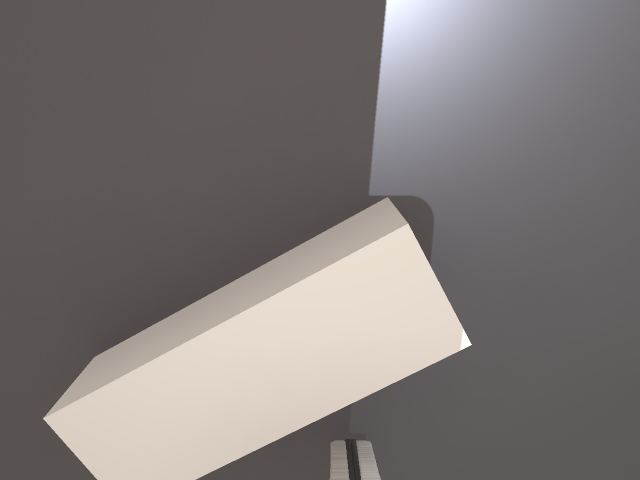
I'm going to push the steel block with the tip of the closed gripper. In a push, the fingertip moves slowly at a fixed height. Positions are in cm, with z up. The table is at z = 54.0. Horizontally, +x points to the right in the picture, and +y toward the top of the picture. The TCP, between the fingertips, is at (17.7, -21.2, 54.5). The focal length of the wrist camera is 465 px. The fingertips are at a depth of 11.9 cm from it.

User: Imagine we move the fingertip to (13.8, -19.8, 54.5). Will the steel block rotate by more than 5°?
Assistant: Yes.

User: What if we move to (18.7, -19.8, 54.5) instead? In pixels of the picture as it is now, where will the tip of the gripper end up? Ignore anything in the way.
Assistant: (390, 400)
